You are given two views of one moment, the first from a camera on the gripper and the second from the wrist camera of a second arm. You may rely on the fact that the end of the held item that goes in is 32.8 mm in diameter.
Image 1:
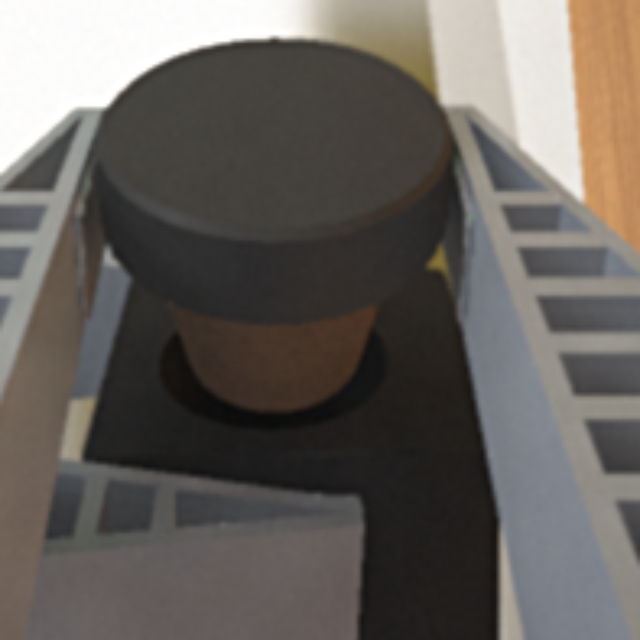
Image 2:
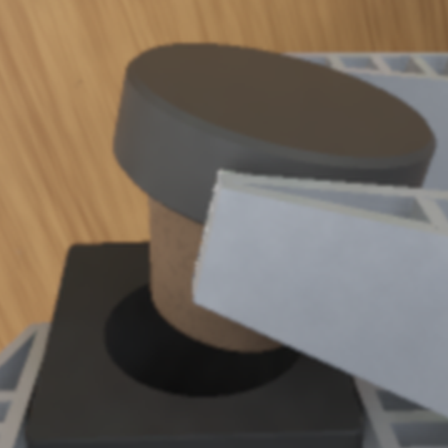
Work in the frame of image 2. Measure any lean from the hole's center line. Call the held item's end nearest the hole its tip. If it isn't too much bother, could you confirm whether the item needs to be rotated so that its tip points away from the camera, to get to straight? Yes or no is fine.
Yes

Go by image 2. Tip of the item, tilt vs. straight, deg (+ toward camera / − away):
2°

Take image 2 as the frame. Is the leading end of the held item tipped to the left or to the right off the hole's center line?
left

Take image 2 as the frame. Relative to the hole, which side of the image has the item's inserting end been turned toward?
Left
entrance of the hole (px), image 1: x=273, y=356
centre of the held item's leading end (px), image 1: x=274, y=340
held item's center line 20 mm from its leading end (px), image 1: x=274, y=225
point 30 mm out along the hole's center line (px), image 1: x=268, y=160
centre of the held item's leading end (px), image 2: x=226, y=303
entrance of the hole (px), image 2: x=204, y=327
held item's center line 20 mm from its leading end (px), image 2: x=254, y=194
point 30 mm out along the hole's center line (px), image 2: x=200, y=162
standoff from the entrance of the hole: 4.6 mm
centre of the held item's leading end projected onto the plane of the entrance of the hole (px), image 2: x=226, y=326
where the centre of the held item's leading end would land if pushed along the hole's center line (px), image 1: x=275, y=371
